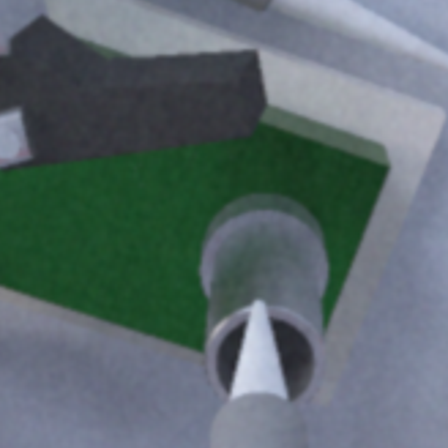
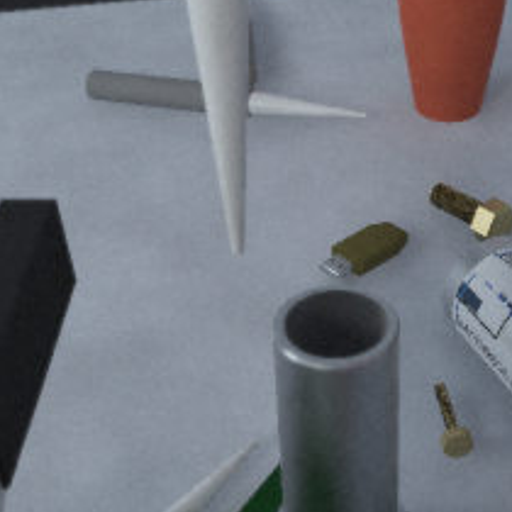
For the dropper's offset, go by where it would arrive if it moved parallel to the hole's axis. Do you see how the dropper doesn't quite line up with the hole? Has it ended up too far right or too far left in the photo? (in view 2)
It's ended up too far left.

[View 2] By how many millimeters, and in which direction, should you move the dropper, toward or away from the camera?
3 mm toward the camera
